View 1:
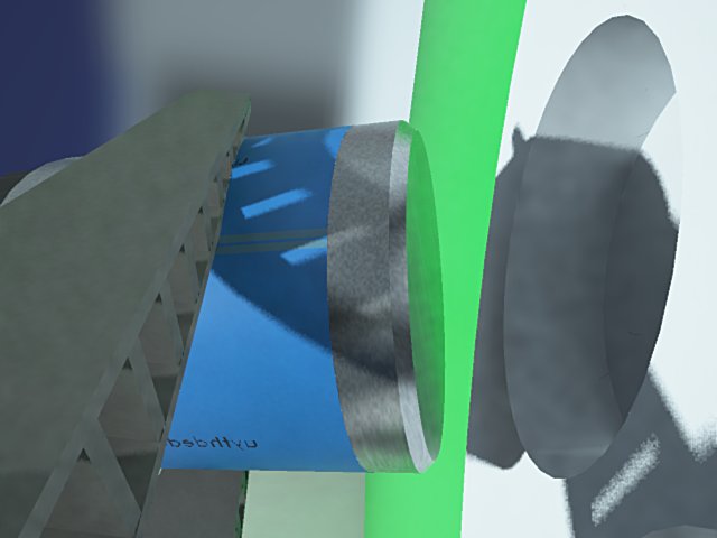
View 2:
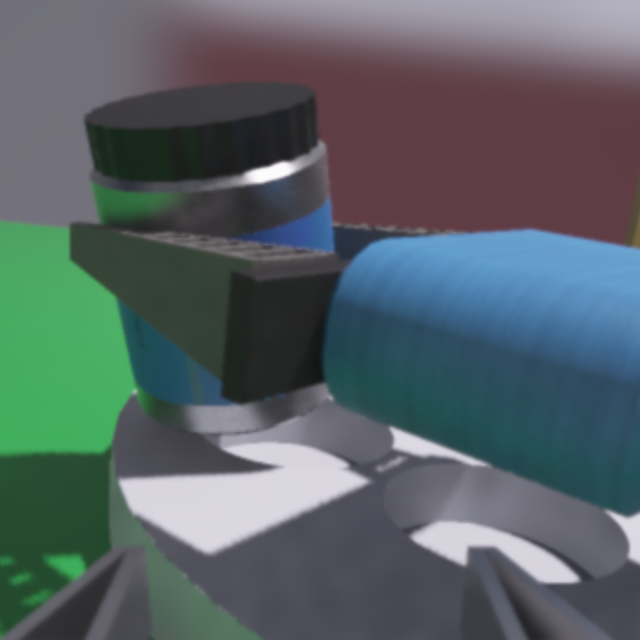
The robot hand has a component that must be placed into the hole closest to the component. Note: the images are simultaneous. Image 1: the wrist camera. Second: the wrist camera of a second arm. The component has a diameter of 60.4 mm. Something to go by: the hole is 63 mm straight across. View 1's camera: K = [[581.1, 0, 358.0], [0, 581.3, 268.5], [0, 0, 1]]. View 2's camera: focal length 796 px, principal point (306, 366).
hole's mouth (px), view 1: (561, 250)
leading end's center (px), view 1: (430, 293)
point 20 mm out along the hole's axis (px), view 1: (424, 233)
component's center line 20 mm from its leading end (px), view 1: (321, 298)
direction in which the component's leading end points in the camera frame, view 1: [0.97, -0.06, -0.22]
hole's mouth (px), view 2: (295, 425)
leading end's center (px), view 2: (241, 382)
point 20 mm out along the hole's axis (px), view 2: (302, 365)
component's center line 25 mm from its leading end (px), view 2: (230, 305)
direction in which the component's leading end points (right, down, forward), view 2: [0.09, 0.88, 0.47]
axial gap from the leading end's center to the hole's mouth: 16.0 mm
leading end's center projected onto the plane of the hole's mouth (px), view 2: (236, 432)
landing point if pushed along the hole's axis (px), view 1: (520, 304)
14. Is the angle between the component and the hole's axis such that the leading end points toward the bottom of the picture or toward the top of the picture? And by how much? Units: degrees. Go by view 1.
10 deg up
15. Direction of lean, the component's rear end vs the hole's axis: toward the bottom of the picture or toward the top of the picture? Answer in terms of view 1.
down
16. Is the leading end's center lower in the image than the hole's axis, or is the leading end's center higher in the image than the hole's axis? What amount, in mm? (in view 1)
9.4 mm lower
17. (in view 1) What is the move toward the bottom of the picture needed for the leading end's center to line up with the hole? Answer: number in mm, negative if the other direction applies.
-9.4
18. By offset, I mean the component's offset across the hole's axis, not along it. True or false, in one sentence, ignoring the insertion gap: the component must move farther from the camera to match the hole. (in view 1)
False, it must not move farther from the camera.
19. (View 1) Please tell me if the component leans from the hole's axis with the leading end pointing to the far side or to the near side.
near side
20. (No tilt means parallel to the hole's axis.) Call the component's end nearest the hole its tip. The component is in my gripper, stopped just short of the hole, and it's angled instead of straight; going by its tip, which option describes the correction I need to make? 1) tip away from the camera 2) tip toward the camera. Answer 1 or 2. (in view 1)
1
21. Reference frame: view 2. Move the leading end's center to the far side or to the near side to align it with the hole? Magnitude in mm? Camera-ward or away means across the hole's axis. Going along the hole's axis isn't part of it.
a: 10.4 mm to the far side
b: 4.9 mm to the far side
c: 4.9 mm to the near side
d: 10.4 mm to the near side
a
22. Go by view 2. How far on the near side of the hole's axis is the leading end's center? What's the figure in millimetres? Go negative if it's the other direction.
10.4
